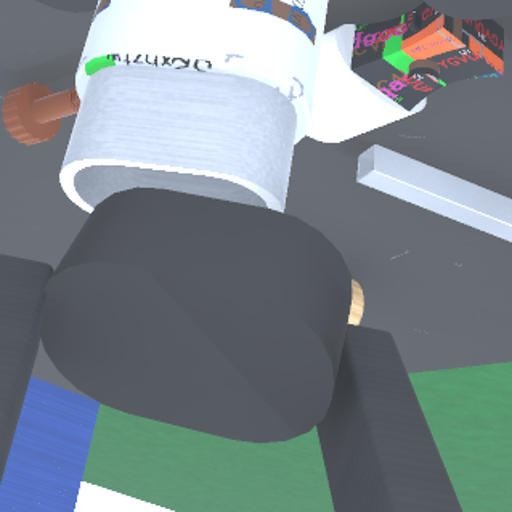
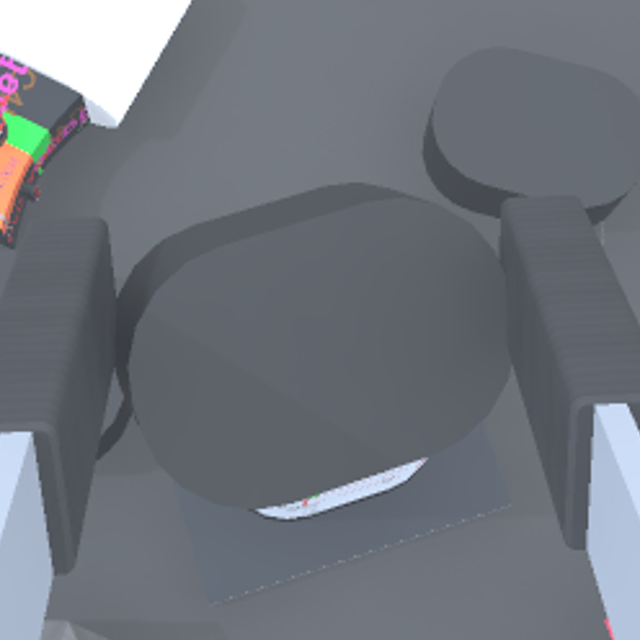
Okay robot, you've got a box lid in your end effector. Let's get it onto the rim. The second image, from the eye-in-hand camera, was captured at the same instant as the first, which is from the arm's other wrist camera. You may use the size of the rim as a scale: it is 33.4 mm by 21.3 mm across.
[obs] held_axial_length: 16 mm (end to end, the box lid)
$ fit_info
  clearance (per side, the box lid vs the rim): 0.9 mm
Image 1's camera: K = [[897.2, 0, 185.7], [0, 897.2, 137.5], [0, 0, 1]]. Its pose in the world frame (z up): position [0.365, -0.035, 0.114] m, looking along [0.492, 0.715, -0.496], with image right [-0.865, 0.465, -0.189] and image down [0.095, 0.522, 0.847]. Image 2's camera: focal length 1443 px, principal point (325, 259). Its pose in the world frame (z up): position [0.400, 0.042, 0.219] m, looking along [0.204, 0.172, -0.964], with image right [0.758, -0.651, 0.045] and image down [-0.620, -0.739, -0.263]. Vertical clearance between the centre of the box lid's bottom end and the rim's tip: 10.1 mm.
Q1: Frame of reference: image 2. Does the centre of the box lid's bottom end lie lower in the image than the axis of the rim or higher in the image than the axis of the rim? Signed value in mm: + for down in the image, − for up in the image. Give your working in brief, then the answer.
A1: Leading end at (290, 322), rim at (358, 324)
Gap along the axis ≈ 10.1 mm
Pushed straight on, it lands at (288, 342)
Its miss has a component of 18.9 px down in the image
Scale that way ≈ 8.48 px/mm
Offset = 18.9 / 8.48 = 2.2 mm
Answer: 2.2
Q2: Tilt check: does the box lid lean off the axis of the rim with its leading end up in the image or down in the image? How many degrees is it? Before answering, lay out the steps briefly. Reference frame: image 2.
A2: Leading end at (290, 322)
10 mm back along its center line: (313, 341)
If it were straight, that would be at (293, 301)
The difference has a component of 37.8 px down in the image
At about 9.61 px/mm, that's 37.8 / 9.61 = 3.9 mm
Its back end leans asin(3.9 / 10) = 23° that way, so its leading end points up in the image
Answer: 23° up
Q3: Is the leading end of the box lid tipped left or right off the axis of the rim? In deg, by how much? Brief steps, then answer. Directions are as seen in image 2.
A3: Leading end at (290, 322)
10 mm back along its center line: (313, 341)
If it were straight, that would be at (293, 301)
The difference has a component of 20.7 px right
At about 9.88 px/mm, that's 20.7 / 9.88 = 2.1 mm
Its back end leans asin(2.1 / 10) = 12° that way, so its leading end points left
Answer: 12° left
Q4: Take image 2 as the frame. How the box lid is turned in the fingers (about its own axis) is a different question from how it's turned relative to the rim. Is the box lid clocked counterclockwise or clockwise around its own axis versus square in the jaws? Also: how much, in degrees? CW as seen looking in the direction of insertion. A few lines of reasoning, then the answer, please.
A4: Across its leading end, its midline runs from (117, 377) to (456, 270)
Square in the fingers, that would run from (110, 340) to (461, 306)
So it's rolled about 12° counterclockwise
Answer: 12° counterclockwise
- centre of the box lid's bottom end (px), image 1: (213, 273)
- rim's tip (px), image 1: (170, 201)
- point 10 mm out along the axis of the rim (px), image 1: (156, 263)
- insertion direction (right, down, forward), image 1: [0.19, -0.85, 0.50]
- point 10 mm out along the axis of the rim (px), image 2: (364, 303)
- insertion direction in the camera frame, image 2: [-0.04, 0.26, 0.96]
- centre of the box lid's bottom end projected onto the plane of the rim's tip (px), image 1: (225, 209)
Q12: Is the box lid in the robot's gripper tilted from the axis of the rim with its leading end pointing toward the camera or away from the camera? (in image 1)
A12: away
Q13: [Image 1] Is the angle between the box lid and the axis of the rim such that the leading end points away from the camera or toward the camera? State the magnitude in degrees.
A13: 25° away
